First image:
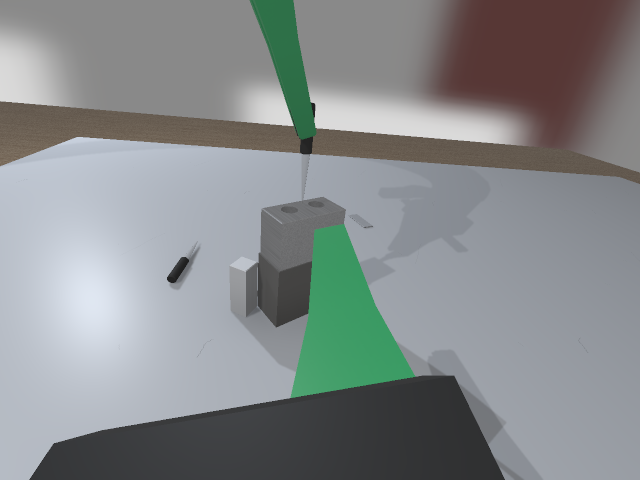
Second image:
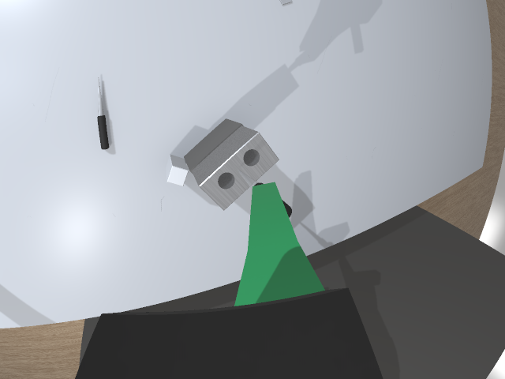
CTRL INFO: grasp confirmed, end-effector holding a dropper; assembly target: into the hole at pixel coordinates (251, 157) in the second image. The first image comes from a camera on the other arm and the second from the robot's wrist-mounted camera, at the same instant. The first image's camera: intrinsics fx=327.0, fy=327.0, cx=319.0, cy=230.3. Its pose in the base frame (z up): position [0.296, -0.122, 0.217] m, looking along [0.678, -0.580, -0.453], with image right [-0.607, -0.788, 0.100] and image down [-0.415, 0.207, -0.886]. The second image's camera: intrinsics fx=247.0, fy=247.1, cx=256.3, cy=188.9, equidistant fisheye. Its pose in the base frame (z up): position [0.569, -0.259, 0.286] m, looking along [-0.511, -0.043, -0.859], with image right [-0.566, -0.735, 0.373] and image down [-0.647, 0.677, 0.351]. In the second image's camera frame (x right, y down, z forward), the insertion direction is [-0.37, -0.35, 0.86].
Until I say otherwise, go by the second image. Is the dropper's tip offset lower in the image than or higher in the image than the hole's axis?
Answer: Lower
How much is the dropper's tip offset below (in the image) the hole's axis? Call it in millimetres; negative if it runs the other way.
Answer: 8.1
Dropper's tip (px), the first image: (302, 203)
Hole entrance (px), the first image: (316, 204)
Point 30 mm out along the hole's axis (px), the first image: (319, 169)
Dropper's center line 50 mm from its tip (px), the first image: (306, 139)
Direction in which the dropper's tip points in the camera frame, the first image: [-0.09, 0.89, 0.45]
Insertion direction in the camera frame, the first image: [-0.10, 0.89, 0.45]
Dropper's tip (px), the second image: (238, 170)
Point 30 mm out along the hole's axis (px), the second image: (267, 168)
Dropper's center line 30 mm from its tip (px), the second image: (252, 183)
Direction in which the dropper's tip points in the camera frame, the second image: [-0.37, -0.35, 0.86]
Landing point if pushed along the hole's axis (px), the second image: (237, 169)
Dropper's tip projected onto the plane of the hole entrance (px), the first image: (301, 206)
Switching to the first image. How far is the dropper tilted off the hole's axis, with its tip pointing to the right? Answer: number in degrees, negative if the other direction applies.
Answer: 0
